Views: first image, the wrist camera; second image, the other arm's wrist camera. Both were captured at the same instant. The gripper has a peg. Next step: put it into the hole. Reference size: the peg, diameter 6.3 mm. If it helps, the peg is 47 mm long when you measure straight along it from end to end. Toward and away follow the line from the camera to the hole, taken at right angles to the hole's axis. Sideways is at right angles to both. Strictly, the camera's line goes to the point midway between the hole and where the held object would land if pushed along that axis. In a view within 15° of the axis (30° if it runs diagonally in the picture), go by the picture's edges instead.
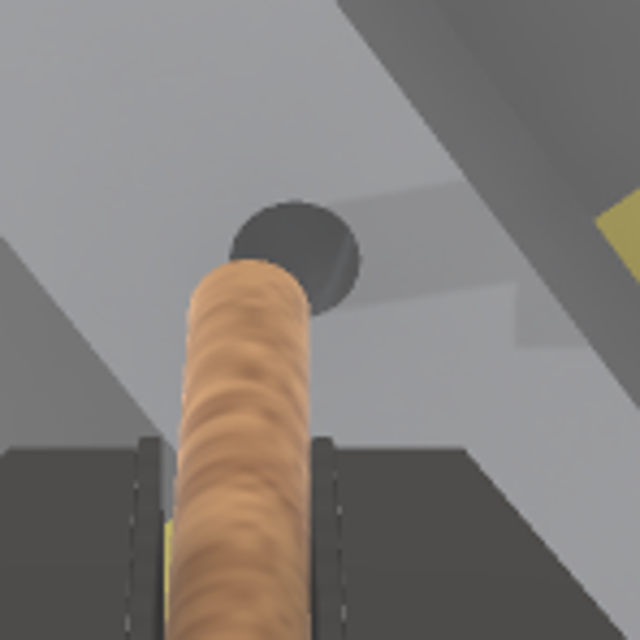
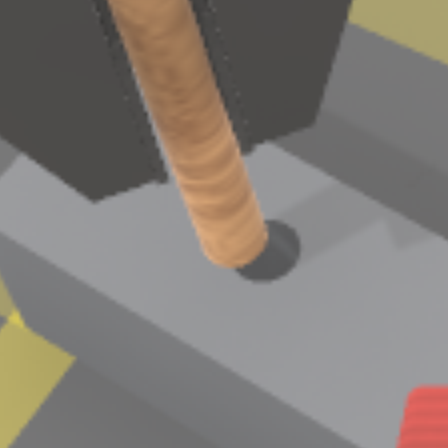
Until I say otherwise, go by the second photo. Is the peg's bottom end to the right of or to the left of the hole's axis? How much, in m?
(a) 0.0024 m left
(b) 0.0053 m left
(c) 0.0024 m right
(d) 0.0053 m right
a
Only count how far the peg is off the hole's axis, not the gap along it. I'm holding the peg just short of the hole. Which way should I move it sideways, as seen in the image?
Right.
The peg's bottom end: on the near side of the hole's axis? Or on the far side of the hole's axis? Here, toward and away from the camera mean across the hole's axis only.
Near side
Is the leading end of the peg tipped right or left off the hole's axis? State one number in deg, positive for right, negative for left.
1
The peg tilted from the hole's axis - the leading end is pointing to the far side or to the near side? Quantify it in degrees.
0°
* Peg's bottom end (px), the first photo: (249, 314)
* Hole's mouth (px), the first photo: (294, 261)
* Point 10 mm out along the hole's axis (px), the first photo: (296, 348)
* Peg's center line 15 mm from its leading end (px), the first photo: (244, 457)
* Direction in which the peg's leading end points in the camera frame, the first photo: [0.02, -0.34, 0.94]
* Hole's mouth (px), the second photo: (265, 250)
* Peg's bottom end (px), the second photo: (234, 238)
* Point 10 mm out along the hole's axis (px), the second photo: (248, 197)
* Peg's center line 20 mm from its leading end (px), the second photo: (193, 124)
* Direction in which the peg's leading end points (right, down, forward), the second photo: [0.05, 0.62, 0.79]
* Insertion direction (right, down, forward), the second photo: [0.04, 0.62, 0.79]
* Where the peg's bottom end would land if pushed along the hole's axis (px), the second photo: (243, 264)
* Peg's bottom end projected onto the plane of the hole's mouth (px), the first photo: (249, 271)
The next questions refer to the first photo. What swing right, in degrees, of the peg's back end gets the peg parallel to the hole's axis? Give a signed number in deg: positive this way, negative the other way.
1
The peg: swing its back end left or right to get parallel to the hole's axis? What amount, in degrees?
1° right
